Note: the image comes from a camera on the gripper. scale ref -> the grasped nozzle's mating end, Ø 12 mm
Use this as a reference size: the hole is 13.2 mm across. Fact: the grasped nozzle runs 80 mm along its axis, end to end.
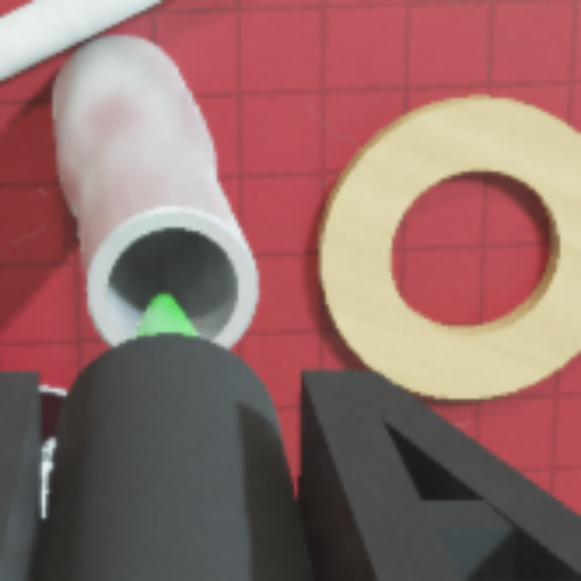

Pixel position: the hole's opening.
x=173, y=291
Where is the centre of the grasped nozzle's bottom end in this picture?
x=162, y=307
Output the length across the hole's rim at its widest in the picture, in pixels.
132
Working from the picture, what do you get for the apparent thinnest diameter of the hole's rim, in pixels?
125
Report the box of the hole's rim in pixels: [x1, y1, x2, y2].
[107, 227, 238, 353]
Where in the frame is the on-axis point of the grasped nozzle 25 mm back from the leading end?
x=166, y=395
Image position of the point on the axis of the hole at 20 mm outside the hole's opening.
x=192, y=357
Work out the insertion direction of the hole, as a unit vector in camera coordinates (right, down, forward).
[-0.06, -0.28, 0.96]
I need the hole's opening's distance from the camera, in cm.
16.8 cm
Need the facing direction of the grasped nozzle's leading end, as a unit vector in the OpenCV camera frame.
[0.00, -0.25, 0.97]
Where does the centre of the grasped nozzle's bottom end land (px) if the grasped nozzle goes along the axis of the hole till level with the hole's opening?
x=152, y=267
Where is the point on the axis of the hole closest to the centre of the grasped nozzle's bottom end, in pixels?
x=184, y=332
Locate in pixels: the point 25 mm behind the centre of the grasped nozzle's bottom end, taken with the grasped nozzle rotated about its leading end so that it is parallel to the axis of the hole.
x=188, y=405
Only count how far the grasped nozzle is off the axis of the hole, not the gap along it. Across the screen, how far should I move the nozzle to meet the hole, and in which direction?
1 mm to the right
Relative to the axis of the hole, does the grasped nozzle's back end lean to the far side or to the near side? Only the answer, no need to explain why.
near side
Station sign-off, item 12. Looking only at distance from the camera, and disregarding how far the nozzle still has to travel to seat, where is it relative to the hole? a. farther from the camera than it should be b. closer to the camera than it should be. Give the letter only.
b
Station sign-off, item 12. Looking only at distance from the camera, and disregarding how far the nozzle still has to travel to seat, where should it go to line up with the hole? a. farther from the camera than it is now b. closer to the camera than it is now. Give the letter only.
a
